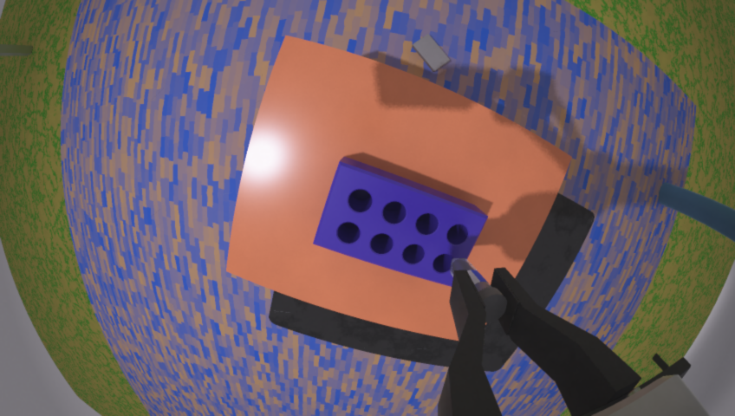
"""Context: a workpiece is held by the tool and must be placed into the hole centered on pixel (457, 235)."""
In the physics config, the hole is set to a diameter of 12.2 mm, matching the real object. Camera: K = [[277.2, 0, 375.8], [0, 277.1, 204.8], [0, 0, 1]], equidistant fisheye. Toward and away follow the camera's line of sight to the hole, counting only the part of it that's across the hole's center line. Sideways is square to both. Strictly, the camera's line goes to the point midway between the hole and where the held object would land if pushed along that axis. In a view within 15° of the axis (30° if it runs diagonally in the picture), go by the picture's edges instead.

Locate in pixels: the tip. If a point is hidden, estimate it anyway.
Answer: (454, 260)
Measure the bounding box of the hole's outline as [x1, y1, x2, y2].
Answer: [447, 224, 468, 245]
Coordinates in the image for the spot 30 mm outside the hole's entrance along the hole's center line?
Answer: (476, 260)
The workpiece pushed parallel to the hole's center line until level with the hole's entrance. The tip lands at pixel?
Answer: (453, 259)
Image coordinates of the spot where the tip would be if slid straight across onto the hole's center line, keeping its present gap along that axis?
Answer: (458, 235)
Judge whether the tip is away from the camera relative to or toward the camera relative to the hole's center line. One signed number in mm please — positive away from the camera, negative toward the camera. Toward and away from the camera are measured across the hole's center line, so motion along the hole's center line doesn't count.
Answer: +12
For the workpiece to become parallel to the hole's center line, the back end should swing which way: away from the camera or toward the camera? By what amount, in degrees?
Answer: away, 3 degrees
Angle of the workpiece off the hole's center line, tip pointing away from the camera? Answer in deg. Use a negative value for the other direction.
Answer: +3
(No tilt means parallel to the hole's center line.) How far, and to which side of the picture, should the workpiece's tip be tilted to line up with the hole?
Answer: 5° to the right
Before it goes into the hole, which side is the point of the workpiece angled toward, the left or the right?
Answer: It's angled toward the left.
